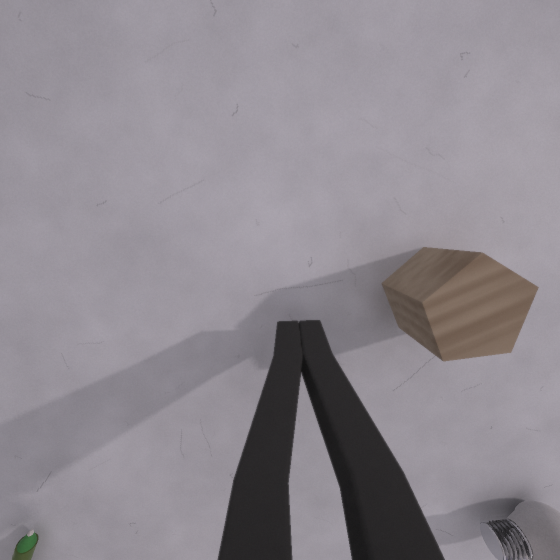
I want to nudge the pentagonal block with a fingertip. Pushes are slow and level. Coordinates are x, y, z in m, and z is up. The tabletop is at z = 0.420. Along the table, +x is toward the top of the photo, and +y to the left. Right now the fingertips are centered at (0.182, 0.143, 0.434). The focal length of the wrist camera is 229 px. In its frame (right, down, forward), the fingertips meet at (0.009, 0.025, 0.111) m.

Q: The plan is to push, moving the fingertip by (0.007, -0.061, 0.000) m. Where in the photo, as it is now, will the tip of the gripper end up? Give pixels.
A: (424, 317)

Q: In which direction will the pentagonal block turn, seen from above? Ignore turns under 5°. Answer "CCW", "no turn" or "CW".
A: CCW
